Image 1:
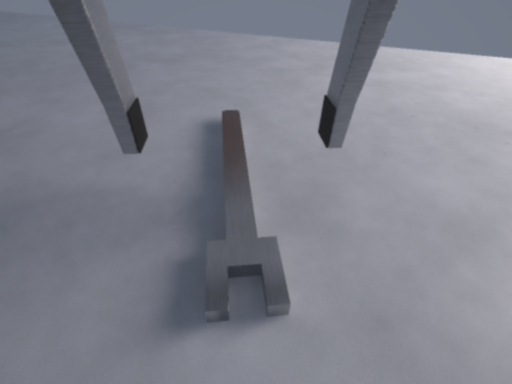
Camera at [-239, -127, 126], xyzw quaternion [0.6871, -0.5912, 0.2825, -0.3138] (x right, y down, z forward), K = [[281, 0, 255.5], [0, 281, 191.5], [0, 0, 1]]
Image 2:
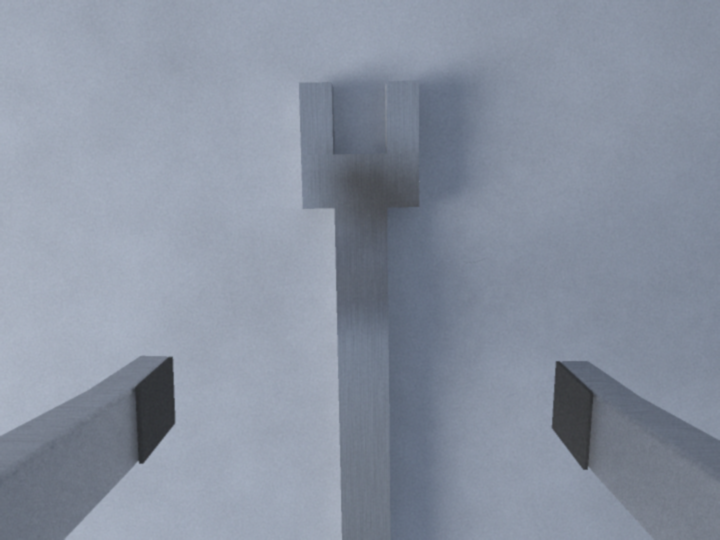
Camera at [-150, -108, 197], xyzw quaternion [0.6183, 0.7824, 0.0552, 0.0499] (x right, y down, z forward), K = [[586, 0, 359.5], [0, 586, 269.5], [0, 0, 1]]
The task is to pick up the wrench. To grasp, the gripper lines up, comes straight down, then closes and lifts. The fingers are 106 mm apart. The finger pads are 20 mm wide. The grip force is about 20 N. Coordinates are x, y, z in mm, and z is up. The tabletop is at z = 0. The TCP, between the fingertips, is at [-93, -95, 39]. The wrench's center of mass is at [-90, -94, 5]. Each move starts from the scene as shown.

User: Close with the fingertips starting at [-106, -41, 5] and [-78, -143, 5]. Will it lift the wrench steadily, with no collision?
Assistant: Yes.

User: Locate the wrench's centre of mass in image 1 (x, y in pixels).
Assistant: [236, 184]

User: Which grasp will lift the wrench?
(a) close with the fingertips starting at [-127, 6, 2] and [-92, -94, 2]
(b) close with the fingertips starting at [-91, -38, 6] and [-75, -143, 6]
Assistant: (b)

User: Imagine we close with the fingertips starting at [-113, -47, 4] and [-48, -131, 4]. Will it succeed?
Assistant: Yes

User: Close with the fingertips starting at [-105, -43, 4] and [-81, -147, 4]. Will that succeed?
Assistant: Yes
